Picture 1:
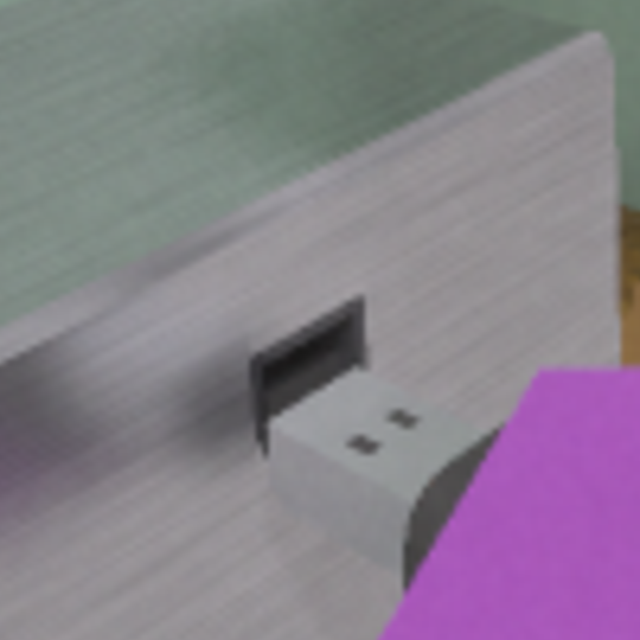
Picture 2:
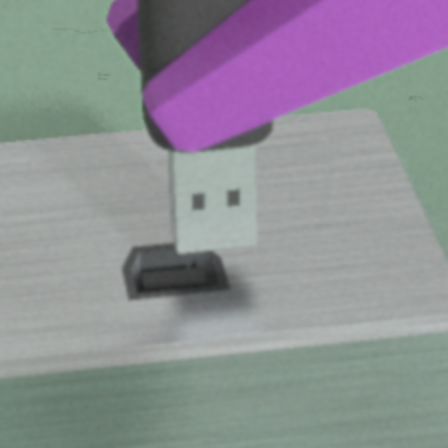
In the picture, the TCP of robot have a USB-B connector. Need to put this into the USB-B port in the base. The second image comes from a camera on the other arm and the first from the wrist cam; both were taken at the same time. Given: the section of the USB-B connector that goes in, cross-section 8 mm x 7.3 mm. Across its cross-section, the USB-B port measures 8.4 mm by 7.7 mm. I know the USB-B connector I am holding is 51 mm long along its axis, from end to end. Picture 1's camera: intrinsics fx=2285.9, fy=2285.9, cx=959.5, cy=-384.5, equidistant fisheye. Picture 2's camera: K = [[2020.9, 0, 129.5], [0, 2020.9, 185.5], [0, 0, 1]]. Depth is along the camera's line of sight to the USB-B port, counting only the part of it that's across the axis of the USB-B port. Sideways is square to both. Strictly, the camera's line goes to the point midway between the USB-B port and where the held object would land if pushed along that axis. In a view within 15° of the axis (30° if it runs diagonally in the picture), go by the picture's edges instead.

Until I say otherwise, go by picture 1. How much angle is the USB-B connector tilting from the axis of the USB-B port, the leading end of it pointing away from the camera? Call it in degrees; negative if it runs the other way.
-3.9
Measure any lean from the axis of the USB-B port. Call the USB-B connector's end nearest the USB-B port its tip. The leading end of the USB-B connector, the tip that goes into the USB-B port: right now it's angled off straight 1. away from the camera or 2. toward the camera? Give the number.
2
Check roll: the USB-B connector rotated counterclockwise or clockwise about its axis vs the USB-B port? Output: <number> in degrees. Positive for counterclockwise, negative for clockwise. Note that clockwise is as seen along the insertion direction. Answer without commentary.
+1.1
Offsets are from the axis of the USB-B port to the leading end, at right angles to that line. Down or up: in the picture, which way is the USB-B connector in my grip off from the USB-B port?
down
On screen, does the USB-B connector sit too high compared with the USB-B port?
No
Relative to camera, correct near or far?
Far
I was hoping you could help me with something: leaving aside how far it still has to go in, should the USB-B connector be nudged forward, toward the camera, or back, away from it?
back
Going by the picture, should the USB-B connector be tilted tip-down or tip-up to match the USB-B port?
tip-down
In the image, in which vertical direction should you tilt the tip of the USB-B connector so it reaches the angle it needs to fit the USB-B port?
Down
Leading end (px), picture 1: (310, 441)
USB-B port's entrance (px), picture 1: (312, 393)
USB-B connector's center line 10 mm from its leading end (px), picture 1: (440, 511)
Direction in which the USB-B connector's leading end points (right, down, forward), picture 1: [-0.88, -0.23, 0.42]
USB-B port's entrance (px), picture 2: (173, 269)
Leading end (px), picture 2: (211, 235)
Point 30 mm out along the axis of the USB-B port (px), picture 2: (164, 4)
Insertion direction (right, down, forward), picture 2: [0.04, 0.85, 0.52]
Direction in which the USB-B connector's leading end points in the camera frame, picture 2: [0.05, 0.90, 0.43]
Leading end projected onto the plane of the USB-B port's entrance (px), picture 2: (212, 263)
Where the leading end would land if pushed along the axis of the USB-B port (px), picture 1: (268, 423)
